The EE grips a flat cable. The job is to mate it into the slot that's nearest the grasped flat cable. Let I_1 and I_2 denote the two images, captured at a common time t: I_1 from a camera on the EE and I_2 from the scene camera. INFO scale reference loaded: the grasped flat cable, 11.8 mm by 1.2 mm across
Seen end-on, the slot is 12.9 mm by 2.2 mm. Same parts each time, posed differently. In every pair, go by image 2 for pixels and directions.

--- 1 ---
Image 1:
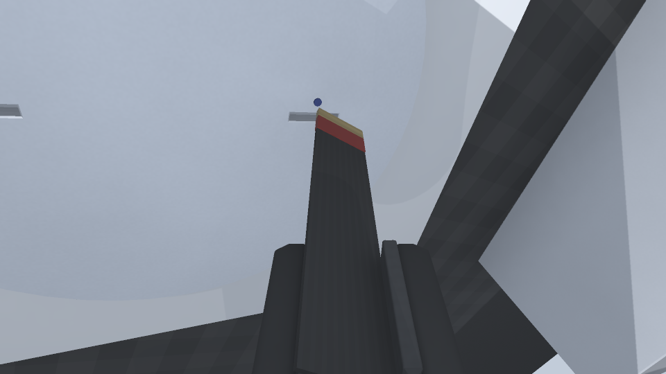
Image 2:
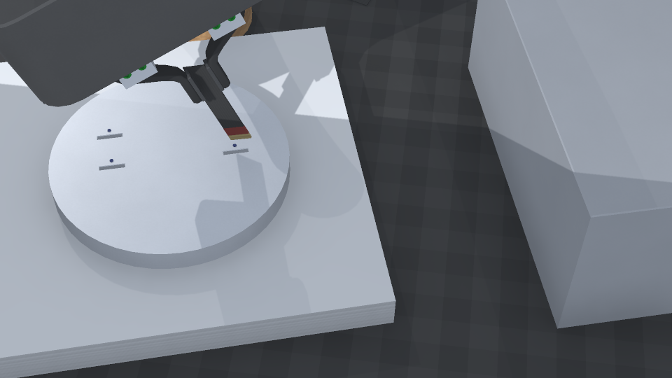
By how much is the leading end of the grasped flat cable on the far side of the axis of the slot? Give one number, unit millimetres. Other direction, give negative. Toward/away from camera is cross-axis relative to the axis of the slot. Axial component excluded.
+2.8
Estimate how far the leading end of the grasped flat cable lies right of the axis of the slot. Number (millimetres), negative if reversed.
+3.4
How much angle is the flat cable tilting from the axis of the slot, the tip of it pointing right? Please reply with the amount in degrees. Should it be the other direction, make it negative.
+20
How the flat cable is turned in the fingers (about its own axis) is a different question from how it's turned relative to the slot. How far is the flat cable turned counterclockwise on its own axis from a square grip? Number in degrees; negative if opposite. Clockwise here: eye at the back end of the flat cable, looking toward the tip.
-30
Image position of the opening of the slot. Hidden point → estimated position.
(235, 151)

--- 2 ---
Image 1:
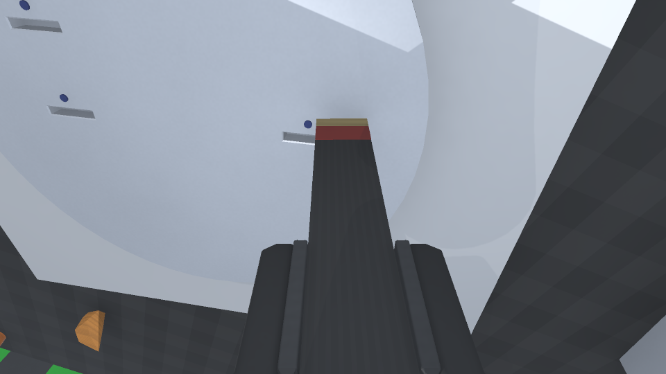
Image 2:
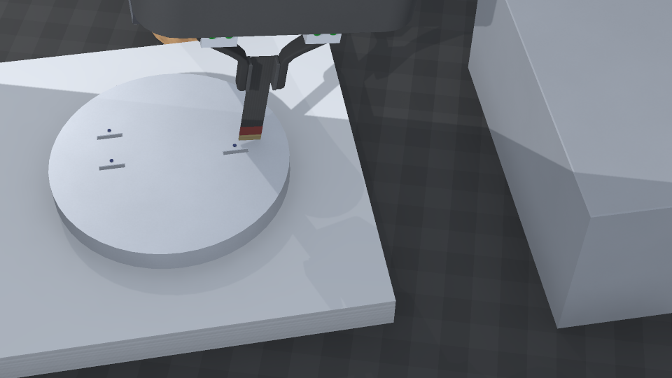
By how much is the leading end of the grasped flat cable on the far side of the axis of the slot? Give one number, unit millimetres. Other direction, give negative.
+7.1
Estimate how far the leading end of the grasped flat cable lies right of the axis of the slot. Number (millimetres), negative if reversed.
+7.7
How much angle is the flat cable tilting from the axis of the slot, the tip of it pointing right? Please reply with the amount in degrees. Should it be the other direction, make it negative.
-9
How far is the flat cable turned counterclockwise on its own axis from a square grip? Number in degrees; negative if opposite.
0
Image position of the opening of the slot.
(235, 151)

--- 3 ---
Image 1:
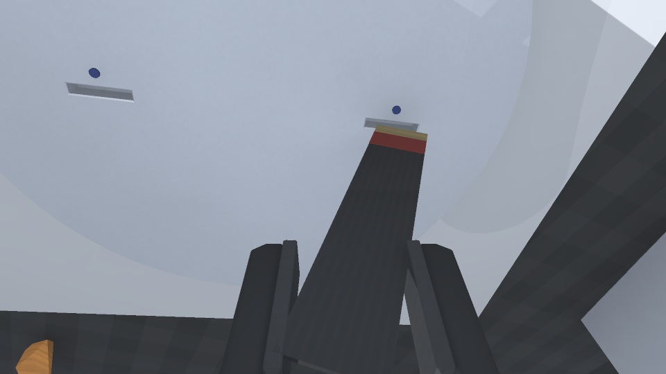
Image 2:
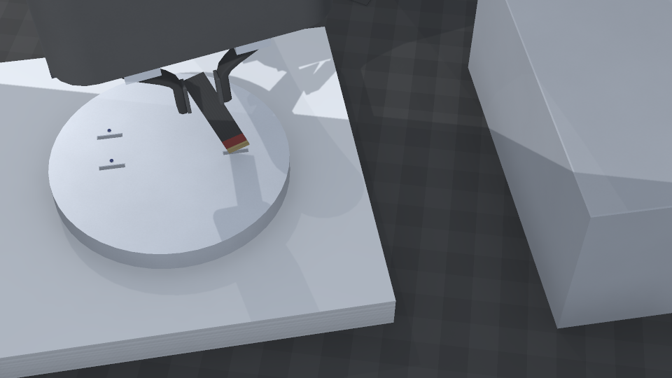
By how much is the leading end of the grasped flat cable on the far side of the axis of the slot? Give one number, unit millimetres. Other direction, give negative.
+0.1
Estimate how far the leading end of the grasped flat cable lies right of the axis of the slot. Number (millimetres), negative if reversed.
+2.0
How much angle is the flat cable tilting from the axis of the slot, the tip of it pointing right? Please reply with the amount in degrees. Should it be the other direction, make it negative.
+20
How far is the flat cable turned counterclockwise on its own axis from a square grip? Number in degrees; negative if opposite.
-5
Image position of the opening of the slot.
(235, 151)

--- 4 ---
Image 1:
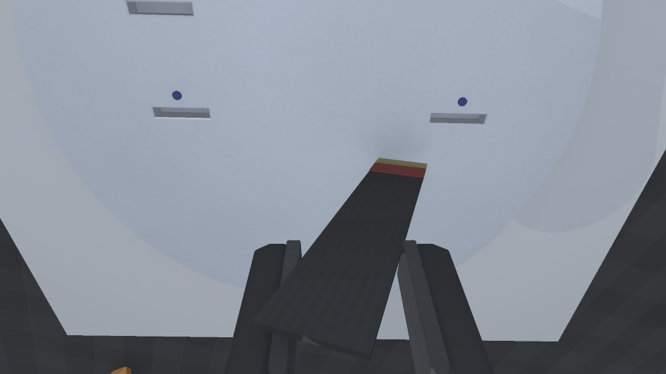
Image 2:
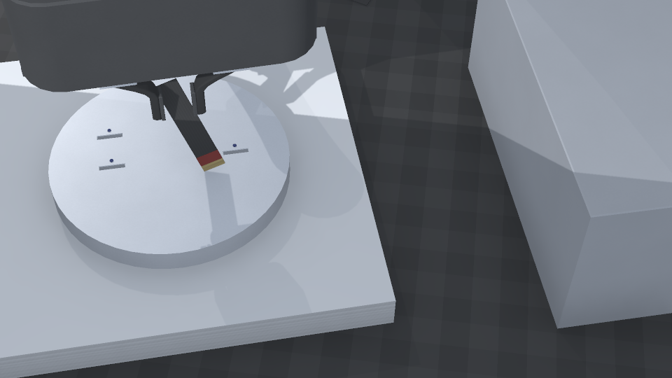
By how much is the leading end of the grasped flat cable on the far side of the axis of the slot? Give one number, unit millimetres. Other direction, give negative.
-11.3
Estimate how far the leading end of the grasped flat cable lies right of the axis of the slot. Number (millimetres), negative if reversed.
-11.6
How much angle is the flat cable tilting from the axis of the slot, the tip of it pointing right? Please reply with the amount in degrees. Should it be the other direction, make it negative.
+20
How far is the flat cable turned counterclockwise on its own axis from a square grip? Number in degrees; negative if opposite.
-2
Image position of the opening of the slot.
(235, 151)

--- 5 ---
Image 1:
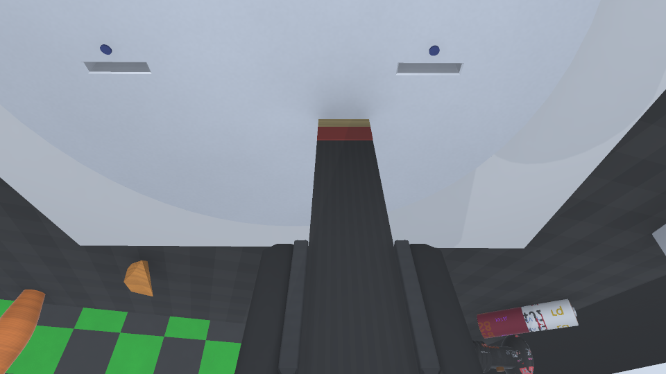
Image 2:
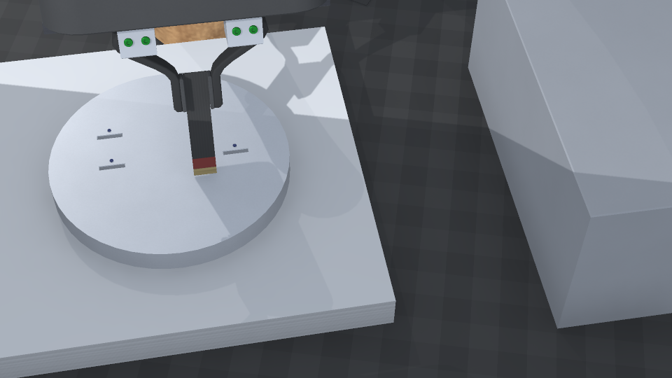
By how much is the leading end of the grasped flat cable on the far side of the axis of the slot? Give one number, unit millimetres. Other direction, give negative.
-14.3
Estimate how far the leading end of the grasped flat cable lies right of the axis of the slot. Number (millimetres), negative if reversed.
-16.7
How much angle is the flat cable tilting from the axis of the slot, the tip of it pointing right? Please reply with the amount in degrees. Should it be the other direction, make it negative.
0
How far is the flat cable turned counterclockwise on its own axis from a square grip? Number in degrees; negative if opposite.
0
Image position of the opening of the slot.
(235, 151)

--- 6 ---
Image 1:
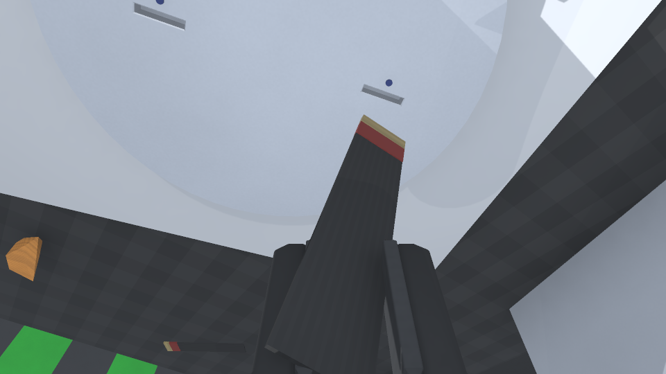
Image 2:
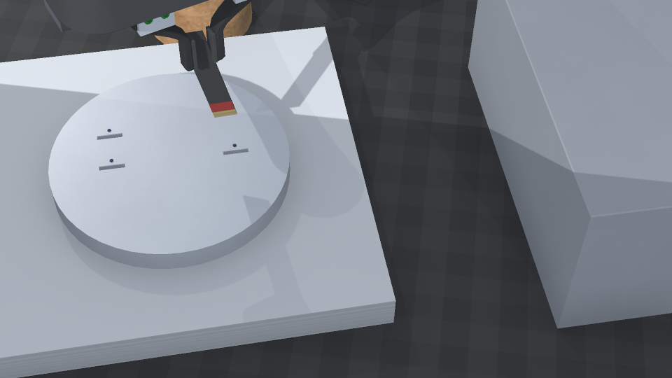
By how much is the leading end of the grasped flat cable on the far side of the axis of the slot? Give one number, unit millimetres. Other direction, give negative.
+1.6
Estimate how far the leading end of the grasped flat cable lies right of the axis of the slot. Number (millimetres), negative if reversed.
-3.6
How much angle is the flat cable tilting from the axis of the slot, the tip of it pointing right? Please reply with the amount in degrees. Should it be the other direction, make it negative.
+13
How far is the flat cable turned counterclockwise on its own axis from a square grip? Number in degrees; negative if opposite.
-30
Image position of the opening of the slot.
(235, 151)
